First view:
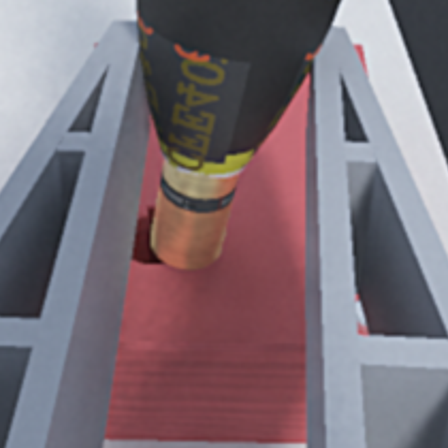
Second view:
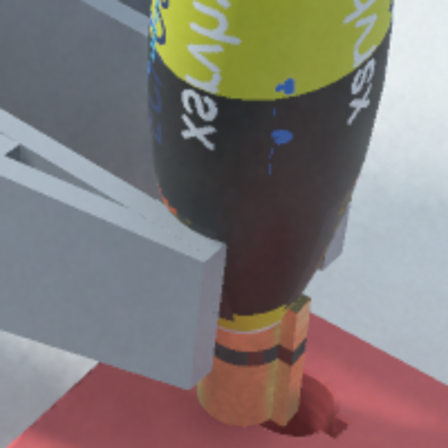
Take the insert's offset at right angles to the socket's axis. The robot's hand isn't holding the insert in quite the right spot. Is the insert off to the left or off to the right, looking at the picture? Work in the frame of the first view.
It's off to the right.
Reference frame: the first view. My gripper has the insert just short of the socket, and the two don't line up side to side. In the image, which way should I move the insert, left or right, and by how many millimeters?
Left, 4.6 mm
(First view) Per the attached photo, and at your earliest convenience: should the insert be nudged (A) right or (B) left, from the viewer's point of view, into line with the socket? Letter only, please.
B
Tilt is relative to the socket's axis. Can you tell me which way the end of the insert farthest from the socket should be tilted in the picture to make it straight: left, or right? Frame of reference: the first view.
Left
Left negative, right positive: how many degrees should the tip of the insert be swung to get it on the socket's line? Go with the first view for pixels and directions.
9°
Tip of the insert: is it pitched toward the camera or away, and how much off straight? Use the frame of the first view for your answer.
Away, 2°
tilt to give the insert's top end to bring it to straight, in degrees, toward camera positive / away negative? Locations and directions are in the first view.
-2°
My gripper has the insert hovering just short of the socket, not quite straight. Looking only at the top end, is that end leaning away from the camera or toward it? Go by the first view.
Toward the camera.
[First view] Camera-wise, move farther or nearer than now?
Farther
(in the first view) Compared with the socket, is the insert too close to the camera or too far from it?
Too close
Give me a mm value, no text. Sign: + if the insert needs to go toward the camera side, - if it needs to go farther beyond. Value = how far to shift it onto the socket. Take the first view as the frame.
-4.5
